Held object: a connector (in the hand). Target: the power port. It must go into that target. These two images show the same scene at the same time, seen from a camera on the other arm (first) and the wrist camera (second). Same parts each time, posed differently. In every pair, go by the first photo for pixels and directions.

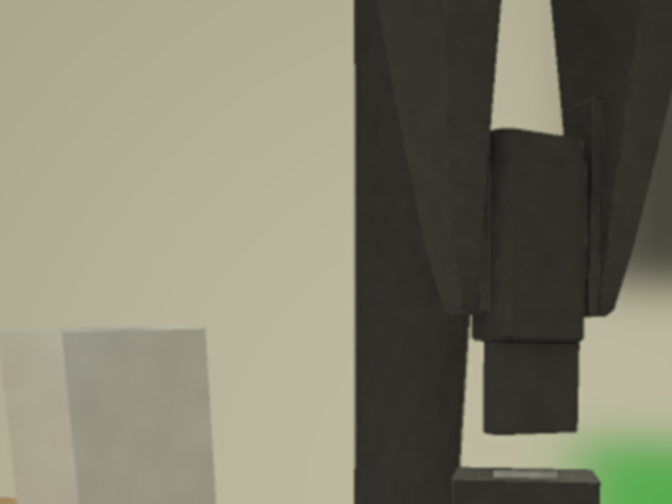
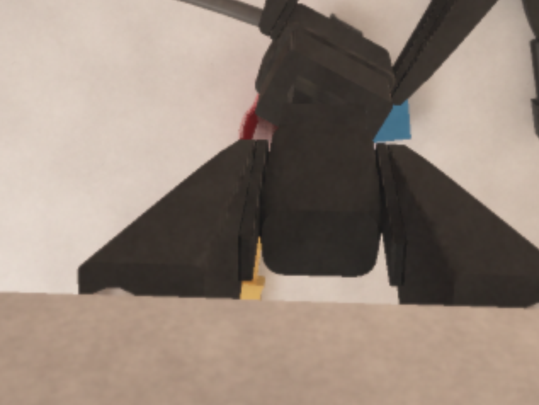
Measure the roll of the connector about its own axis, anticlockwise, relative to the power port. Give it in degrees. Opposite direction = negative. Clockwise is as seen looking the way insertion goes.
28
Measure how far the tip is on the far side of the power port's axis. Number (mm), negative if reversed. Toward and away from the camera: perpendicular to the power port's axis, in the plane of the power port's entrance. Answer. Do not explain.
0.0
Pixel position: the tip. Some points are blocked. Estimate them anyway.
[526, 432]
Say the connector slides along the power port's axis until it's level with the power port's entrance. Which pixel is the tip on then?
[525, 474]
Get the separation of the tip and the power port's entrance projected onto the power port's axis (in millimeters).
6.8 mm

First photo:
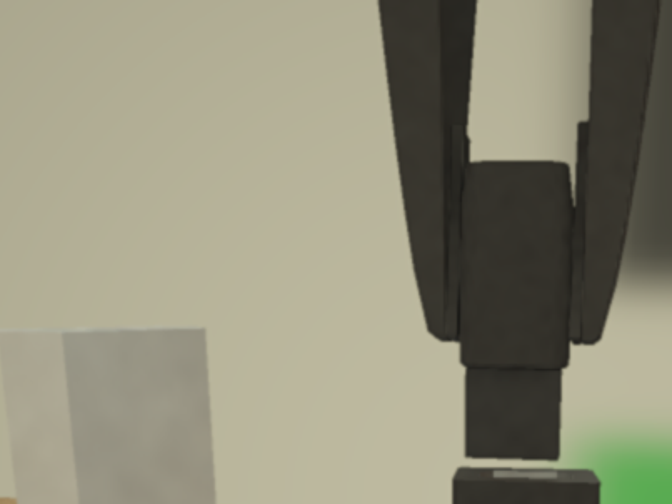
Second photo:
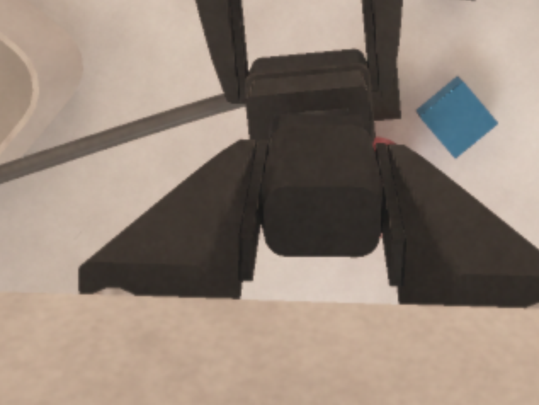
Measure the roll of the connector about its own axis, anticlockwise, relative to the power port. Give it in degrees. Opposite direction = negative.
-6
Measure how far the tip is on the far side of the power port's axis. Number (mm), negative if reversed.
0.0
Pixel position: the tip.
[513, 457]
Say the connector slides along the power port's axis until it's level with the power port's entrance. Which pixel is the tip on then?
[512, 474]
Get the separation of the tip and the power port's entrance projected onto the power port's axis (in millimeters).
2.7 mm

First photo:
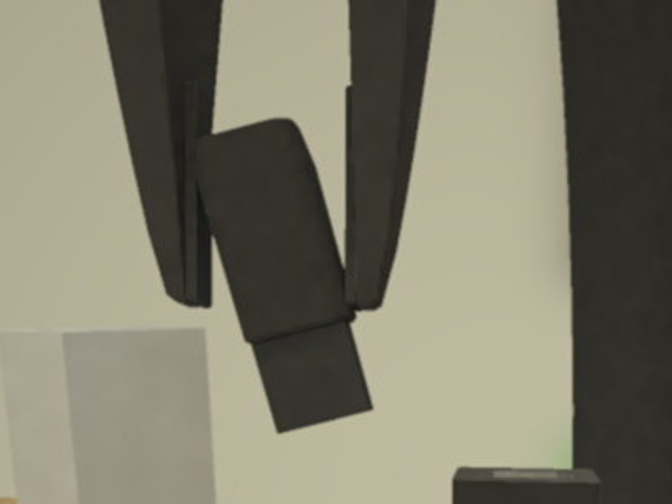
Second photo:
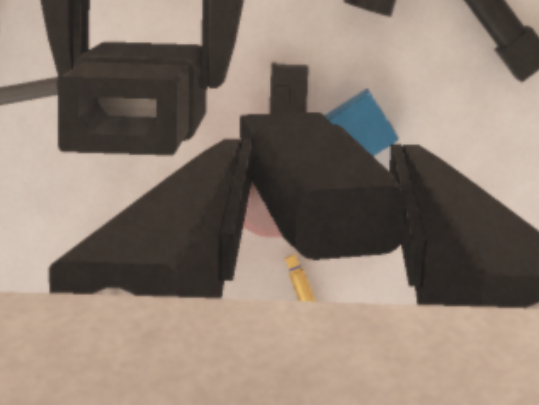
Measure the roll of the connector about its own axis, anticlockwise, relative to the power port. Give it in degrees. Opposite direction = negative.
0
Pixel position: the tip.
[328, 421]
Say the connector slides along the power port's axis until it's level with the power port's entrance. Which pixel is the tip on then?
[329, 470]
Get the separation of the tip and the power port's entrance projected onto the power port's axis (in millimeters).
7.9 mm

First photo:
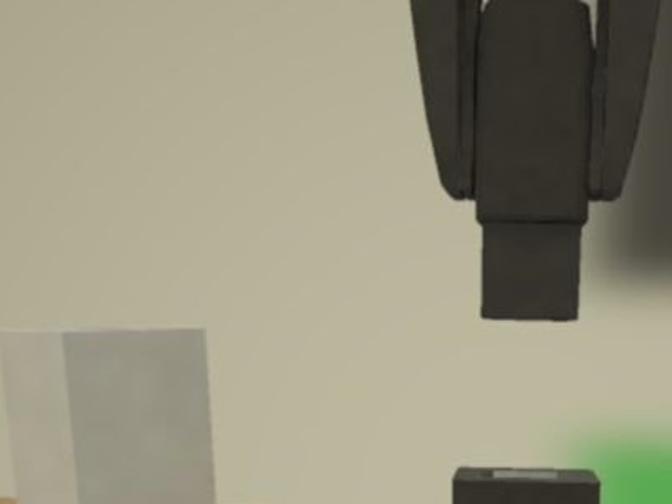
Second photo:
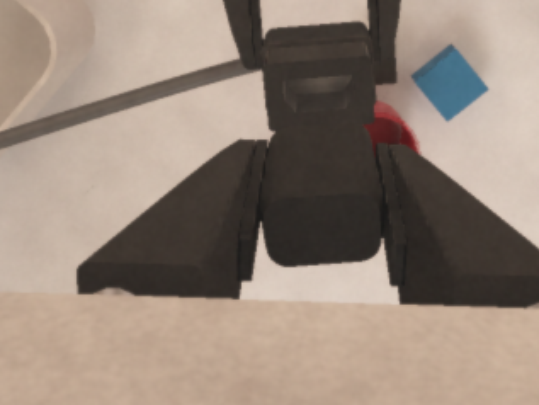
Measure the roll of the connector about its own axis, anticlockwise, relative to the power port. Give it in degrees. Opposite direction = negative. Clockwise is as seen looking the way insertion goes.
0
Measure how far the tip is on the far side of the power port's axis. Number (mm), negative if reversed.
0.0
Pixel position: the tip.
[529, 320]
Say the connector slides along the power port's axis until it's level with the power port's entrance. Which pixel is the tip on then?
[525, 474]
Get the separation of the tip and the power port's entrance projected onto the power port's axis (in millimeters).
24.5 mm

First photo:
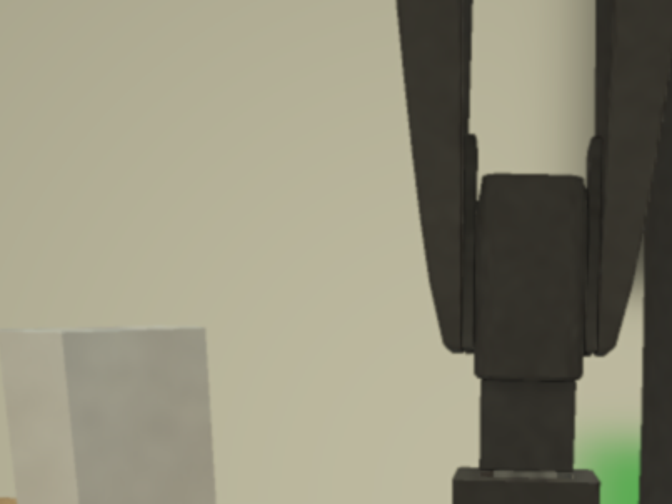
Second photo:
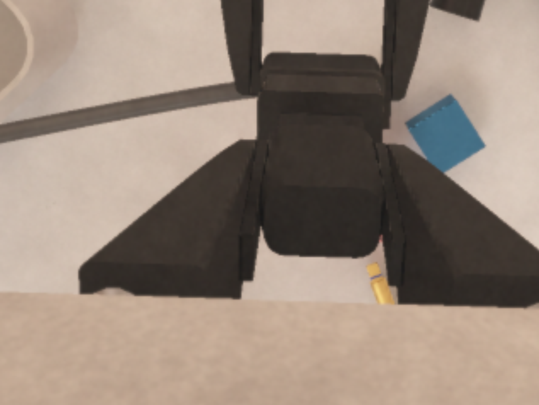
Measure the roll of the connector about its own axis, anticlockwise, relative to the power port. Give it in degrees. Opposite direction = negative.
0
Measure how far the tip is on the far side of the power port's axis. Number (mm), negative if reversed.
0.0
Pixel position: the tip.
[525, 468]
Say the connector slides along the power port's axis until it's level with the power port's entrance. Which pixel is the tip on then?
[525, 474]
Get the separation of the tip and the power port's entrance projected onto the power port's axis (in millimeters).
1.0 mm

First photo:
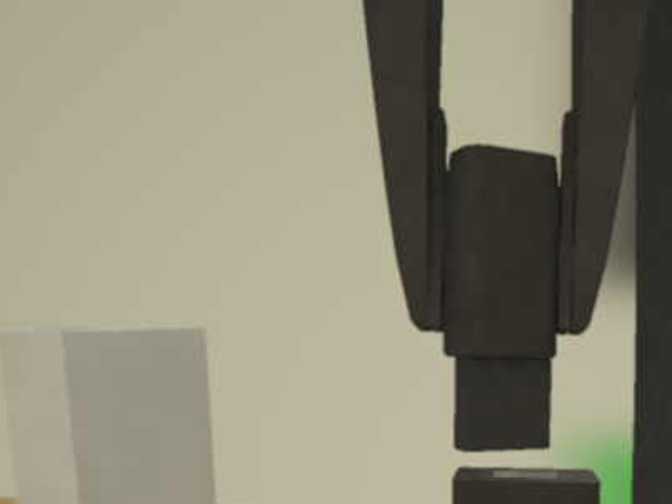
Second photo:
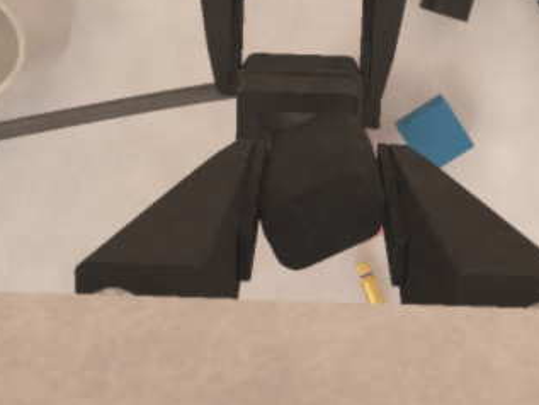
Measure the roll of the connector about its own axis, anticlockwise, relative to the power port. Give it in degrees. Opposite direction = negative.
28
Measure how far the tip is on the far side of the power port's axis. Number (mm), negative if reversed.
-0.9
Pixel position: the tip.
[498, 448]
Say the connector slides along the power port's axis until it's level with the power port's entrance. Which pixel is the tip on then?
[497, 474]
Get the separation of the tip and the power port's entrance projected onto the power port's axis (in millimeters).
4.2 mm
